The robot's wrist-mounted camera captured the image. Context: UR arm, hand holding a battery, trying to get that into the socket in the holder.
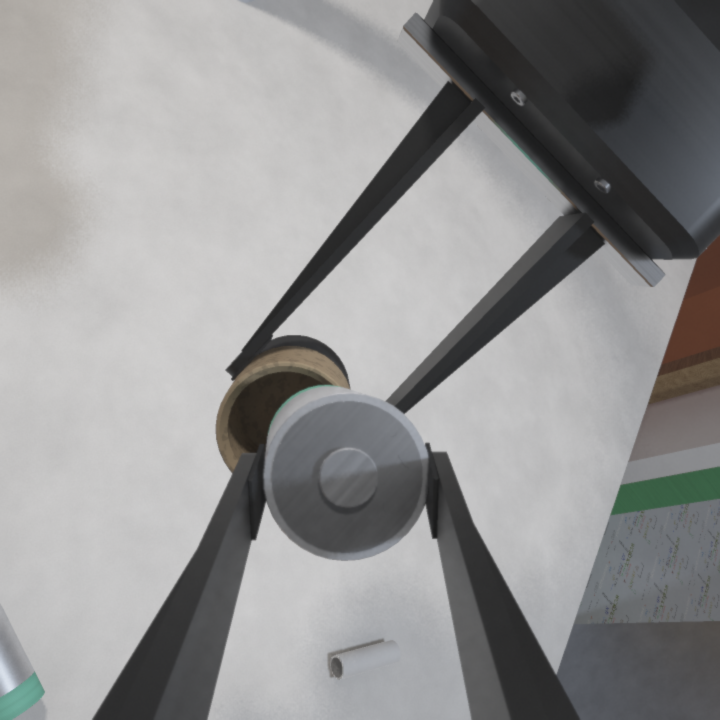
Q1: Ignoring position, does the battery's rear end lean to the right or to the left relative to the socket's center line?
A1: Right
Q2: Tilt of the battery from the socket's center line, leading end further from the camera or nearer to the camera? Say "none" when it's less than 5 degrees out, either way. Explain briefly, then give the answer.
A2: Leading end at (326, 443)
50 mm back along its center line: (342, 468)
If it were straight, that would be at (326, 510)
The difference has a component of 41.4 px nearer to the camera
At about 4.53 px/mm, that's 41.4 / 4.53 = 9.1 mm
Its rear end leans asin(9.1 / 50) = 10° that way, so its leading end points further from the camera
Answer: Further
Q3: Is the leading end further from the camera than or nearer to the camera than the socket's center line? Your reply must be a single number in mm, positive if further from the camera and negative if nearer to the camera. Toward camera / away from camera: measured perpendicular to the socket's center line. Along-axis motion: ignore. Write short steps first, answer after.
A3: Leading end at (326, 443), socket at (286, 431)
Gap along the axis ≈ 6.7 mm
Pushed straight in, it lands at (326, 437)
Its miss has a component of 2.6 px further from the camera
Scale that way ≈ 3.35 px/mm
Offset = 2.6 / 3.35 = 0.8 mm
Answer: 0.8
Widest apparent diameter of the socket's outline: 119 px
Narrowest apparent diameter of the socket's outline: 114 px
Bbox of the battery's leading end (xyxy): [267, 385, 384, 502]
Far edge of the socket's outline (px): (281, 487)
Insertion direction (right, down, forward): [-0.04, -0.17, 0.98]
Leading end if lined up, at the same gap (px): (285, 437)
